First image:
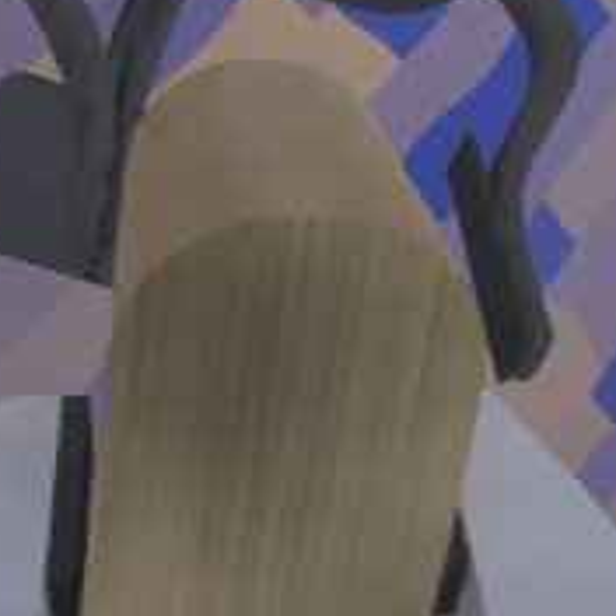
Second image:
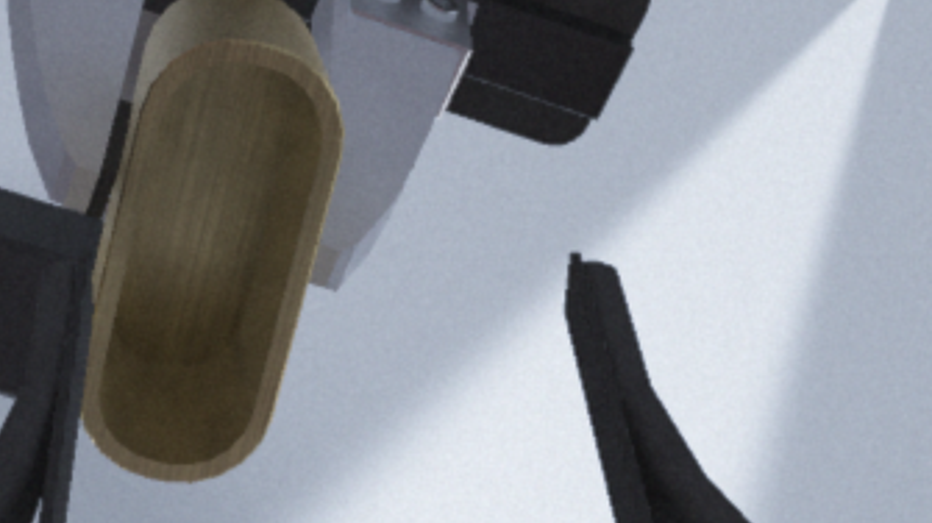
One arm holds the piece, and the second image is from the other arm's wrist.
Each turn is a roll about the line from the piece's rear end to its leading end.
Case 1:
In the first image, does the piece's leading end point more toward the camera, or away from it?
away

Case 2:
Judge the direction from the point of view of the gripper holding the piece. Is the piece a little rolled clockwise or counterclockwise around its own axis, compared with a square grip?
clockwise

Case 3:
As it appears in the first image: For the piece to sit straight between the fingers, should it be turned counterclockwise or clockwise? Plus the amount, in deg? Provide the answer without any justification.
counterclockwise, 6°

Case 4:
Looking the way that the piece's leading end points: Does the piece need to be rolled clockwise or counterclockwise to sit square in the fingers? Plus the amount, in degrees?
counterclockwise, 6°
